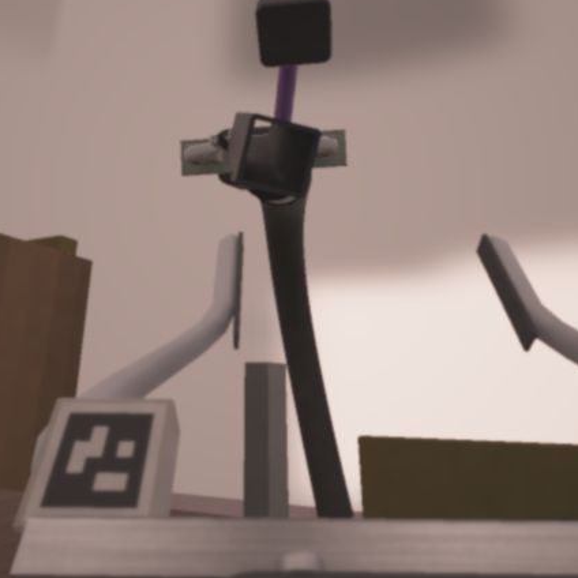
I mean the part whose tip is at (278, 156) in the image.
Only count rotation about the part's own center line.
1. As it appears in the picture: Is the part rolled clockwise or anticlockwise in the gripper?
Clockwise
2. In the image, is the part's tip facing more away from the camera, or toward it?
Toward
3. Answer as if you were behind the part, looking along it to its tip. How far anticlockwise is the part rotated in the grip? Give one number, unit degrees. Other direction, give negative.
18
